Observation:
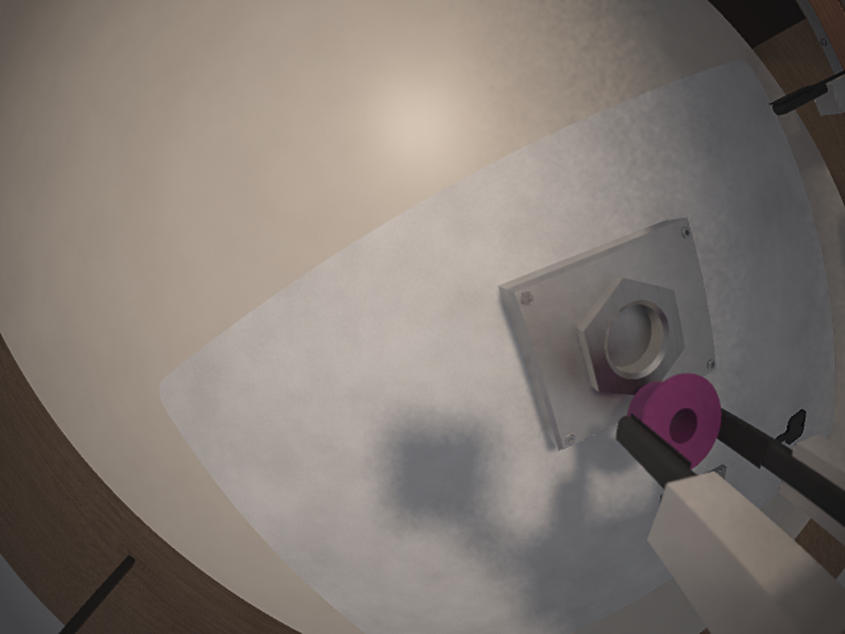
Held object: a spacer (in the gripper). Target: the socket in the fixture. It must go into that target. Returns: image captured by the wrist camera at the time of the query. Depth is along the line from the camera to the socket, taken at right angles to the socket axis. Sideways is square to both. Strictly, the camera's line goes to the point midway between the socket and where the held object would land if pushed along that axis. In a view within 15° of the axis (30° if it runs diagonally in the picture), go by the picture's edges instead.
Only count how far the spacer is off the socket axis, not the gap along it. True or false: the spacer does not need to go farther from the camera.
True

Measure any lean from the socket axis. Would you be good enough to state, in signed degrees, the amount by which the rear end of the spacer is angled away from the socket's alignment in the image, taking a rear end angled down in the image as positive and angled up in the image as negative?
-8°

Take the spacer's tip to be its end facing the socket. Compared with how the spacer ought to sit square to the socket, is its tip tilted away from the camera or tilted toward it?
Away from the camera

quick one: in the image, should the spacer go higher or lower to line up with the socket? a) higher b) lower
a

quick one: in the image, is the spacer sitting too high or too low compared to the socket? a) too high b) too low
b

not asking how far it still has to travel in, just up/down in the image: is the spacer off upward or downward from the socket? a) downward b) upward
a
